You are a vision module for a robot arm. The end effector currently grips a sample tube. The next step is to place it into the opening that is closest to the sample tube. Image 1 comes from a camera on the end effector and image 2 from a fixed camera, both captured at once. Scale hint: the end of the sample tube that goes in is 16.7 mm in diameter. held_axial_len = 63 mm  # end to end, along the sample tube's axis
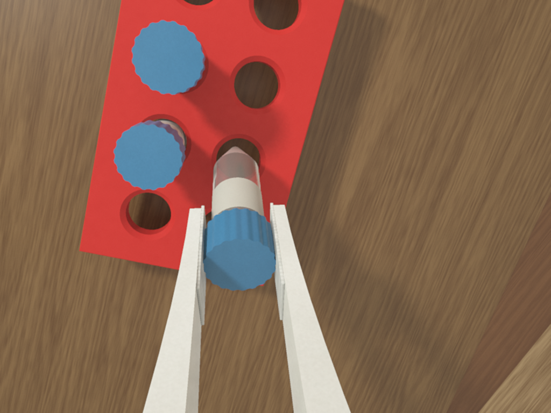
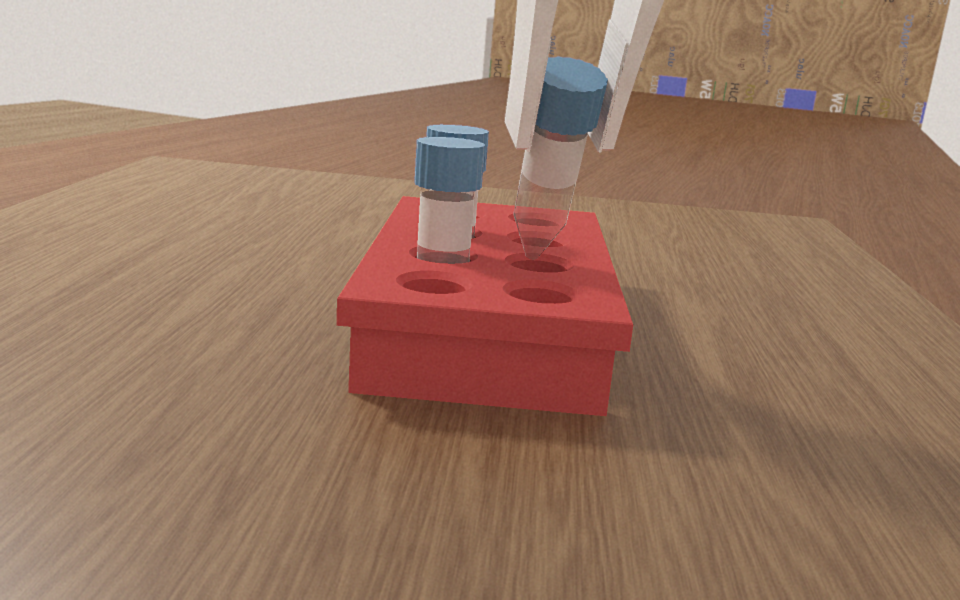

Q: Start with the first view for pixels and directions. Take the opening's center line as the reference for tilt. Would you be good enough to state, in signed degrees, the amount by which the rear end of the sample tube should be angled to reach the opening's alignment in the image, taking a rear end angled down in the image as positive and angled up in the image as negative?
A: -22°
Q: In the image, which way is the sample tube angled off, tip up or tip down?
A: Tip up
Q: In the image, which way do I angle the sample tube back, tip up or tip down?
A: Tip down
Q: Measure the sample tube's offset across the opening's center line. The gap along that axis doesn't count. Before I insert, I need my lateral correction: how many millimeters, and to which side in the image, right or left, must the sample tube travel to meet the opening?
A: 1 mm, right
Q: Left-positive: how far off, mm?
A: 1 mm
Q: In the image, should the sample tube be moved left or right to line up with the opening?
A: Right
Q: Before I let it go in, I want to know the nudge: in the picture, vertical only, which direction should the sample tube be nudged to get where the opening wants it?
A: Down
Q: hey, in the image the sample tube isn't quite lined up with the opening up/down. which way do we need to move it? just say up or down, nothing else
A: down
